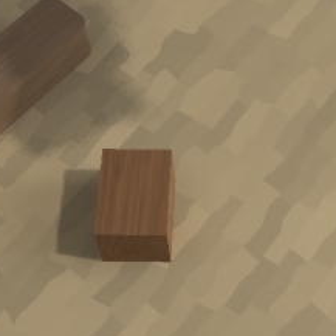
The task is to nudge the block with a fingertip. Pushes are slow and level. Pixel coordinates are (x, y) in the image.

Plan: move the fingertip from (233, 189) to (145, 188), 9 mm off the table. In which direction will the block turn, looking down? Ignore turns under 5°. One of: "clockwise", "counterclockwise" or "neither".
counterclockwise

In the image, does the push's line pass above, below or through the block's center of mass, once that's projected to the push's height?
Above it

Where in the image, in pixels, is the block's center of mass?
(137, 205)
